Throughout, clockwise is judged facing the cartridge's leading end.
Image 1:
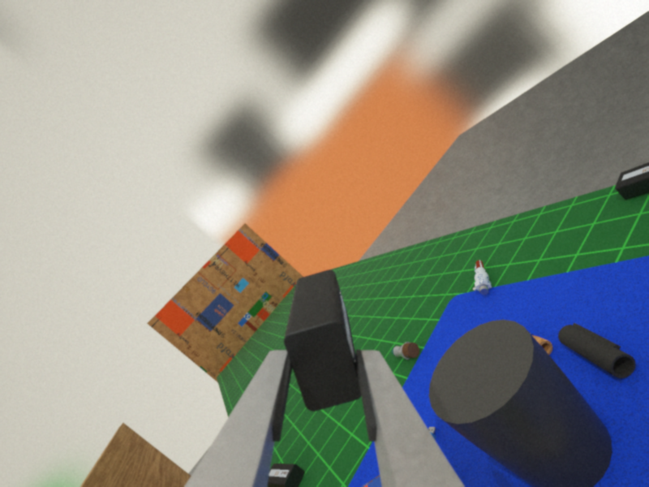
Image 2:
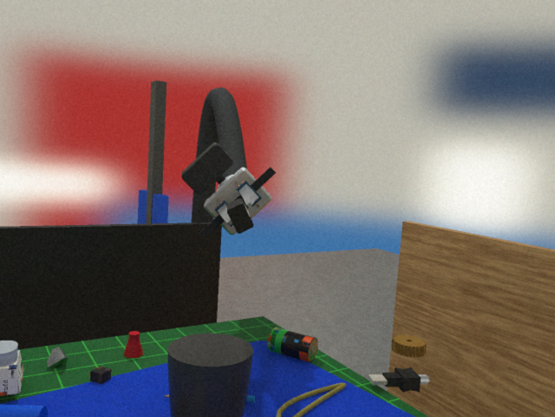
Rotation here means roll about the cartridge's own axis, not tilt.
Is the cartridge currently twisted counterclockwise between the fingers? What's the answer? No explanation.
No
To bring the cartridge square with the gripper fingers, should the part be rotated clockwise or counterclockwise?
Counterclockwise
